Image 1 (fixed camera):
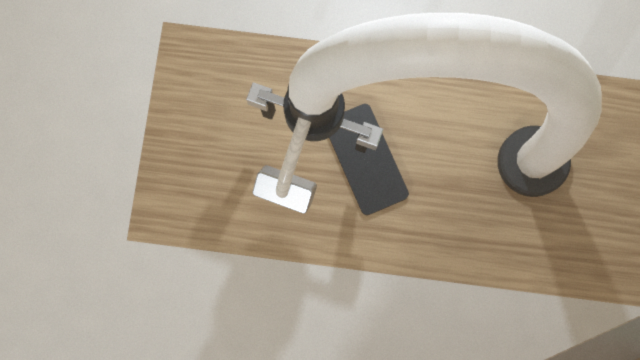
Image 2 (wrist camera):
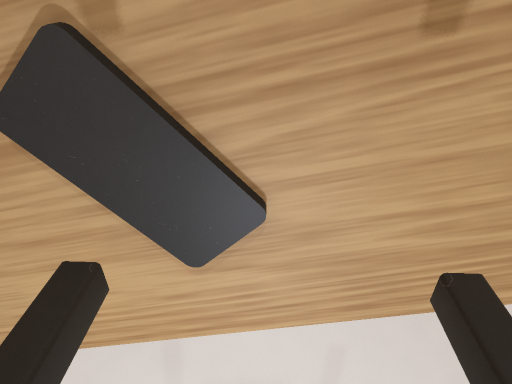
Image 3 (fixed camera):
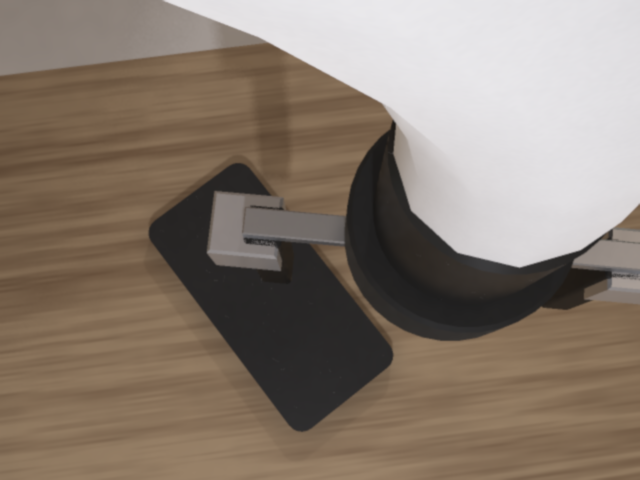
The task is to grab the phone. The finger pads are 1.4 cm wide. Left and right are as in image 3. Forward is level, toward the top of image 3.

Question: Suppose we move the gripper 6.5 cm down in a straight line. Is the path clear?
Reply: Yes.
